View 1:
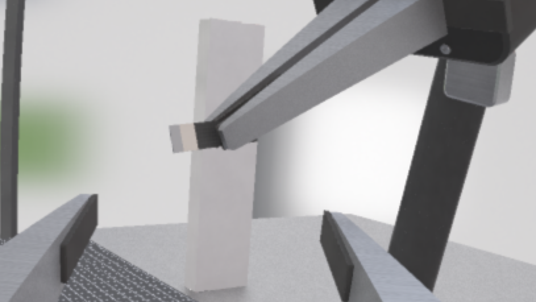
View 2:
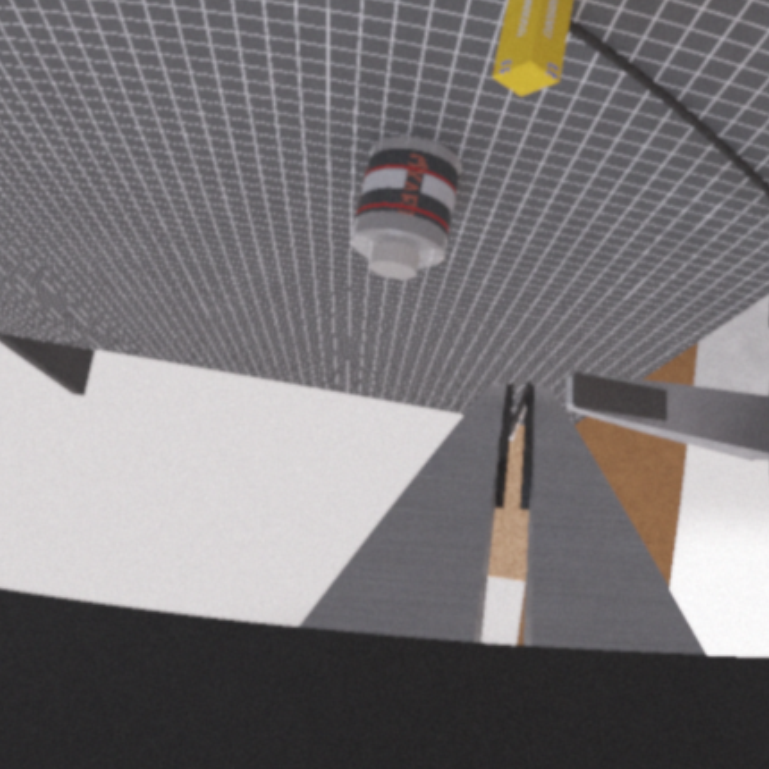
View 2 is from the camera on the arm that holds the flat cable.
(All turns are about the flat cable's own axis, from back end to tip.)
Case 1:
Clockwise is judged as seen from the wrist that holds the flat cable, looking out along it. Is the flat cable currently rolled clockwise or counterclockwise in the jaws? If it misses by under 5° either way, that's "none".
clockwise
